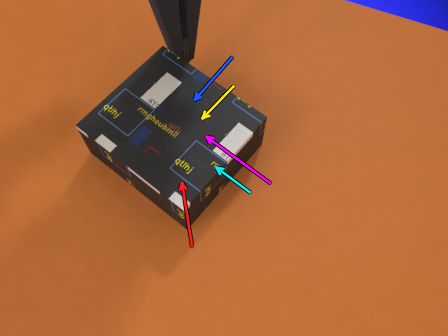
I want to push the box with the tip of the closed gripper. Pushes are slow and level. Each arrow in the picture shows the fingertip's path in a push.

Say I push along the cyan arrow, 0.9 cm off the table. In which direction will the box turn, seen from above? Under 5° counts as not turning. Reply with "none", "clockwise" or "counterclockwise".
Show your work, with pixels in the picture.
The push goes from (250, 192) to (216, 167).
In the picture, it goes mostly left.
The center of mass is at (174, 135). Projected to the push's height, it's at (175, 142).
The push's line passes through the center of mass.
Pushing left, through the center of mass, slides it with almost no turn.
Answer: none
